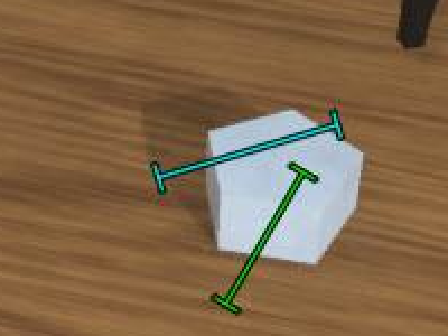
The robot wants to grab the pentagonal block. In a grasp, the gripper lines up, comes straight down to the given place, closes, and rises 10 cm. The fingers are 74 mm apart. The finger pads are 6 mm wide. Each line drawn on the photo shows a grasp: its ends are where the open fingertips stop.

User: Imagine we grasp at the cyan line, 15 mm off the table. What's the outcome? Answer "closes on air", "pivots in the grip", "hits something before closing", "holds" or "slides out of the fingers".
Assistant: holds
